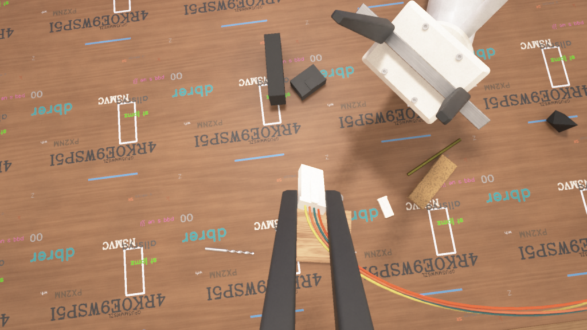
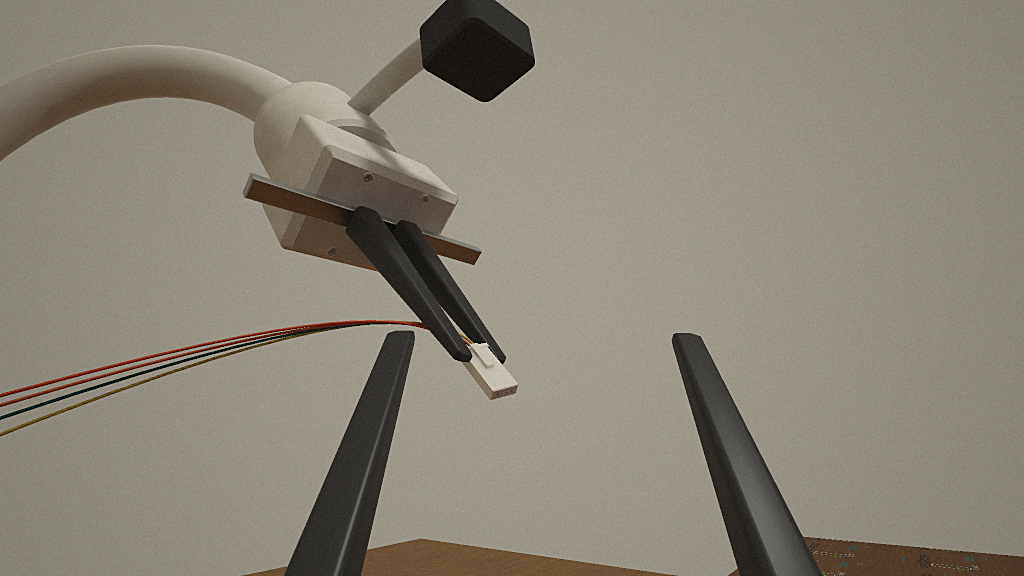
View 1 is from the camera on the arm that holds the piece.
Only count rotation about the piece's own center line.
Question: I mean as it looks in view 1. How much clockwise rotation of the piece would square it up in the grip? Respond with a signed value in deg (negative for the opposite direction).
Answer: -20
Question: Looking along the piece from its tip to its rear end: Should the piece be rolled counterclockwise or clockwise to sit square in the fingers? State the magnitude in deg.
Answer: Clockwise, 20°
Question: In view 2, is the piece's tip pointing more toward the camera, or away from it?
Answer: Toward
